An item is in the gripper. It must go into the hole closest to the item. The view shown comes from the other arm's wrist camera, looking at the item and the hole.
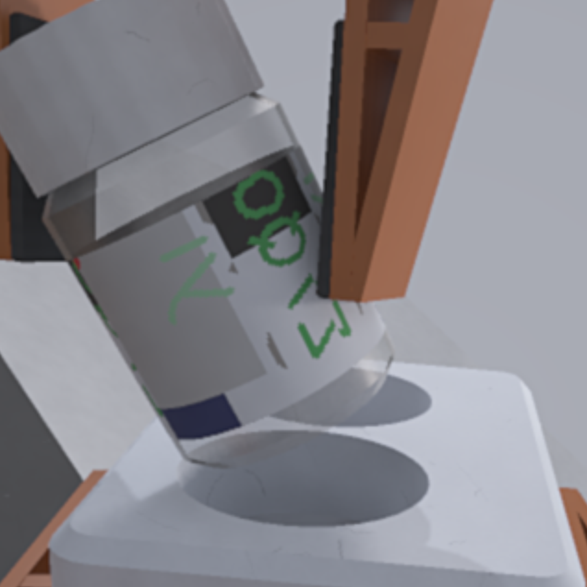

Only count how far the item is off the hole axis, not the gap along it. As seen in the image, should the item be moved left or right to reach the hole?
Right
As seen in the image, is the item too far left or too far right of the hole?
Too far left
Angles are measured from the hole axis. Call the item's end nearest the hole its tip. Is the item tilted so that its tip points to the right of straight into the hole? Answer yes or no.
yes
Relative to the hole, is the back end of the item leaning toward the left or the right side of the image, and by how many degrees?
Toward the left side, 29 degrees
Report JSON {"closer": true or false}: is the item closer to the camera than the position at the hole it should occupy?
{"closer": true}
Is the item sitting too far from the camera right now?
No
